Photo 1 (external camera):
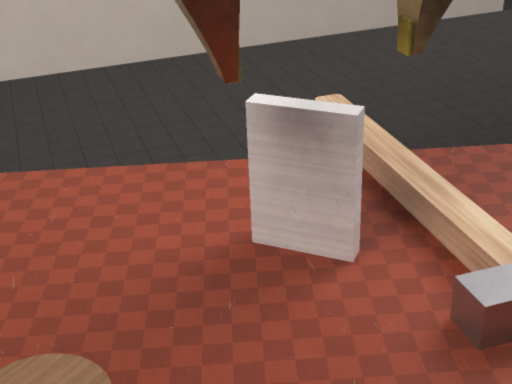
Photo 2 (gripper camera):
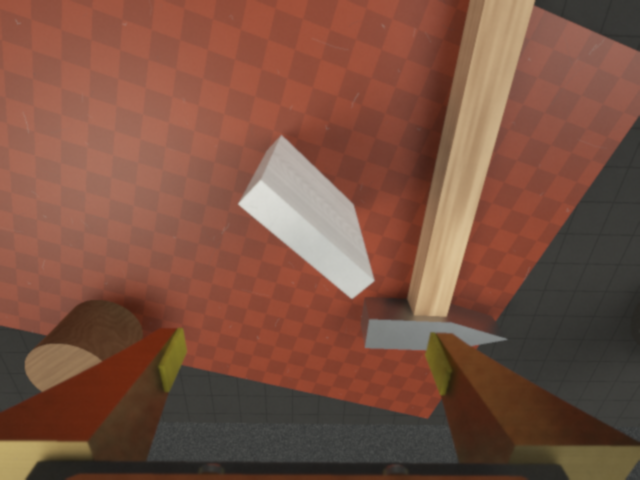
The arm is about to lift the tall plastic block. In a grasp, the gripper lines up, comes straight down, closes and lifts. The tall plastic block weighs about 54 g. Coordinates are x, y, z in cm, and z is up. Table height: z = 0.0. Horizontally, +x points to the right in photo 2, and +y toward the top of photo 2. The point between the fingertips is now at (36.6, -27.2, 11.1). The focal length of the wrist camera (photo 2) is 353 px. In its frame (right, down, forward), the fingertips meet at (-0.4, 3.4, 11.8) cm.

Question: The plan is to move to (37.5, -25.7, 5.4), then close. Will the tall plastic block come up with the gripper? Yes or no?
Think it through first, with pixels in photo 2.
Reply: Open fingertips: (239, 227) and (414, 232)
Their height above the table: 5.4 cm
Way in: clear.
The fingers overlap it by 3.0 cm from their tips.
Width at the pads: 3.4 cm
Once gripped, the pads press on it head-on.
Weight: about 54 g
Center of mass: (311, 204), 1.2 cm horizontally from the middle of where it's gripped
The pads can hold that.
Answer: Yes
